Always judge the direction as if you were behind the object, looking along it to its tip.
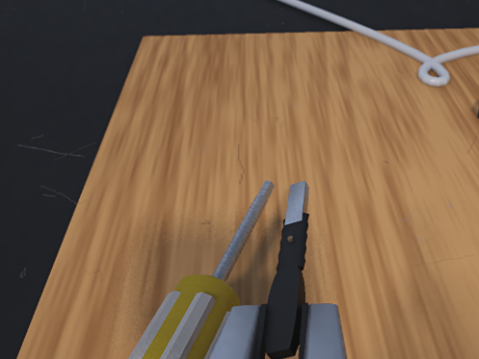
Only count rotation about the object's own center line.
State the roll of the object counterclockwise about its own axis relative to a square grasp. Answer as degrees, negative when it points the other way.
19

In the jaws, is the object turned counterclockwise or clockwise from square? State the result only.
Counterclockwise
